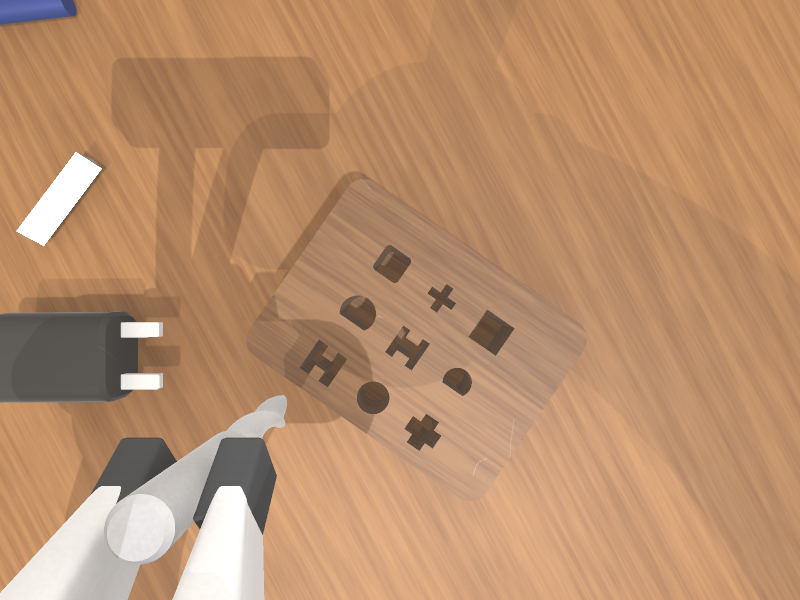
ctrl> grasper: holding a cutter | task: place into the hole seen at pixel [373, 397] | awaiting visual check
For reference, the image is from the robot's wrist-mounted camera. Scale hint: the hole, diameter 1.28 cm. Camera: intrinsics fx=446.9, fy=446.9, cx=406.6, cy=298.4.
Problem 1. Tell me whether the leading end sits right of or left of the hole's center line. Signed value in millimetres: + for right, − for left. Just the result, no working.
-34.5
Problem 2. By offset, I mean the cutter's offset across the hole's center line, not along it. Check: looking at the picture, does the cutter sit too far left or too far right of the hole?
Too far left
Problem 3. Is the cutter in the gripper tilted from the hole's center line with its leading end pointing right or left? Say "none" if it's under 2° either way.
Left
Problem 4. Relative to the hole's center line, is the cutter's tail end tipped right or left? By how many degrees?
3° right
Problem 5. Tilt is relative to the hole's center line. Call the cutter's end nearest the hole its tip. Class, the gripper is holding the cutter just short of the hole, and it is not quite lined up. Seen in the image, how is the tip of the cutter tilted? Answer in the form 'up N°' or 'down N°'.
down 2°
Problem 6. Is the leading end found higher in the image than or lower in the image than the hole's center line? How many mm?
2.8 mm lower
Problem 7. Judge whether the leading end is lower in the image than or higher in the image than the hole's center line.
Lower
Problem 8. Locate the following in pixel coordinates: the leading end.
[279, 409]
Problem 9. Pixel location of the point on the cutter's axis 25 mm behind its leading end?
[260, 425]
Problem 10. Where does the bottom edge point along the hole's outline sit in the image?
[373, 414]
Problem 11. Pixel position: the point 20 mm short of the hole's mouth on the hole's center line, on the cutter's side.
[368, 410]
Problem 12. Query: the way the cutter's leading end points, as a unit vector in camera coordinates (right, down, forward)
[-0.05, 0.04, 1.00]
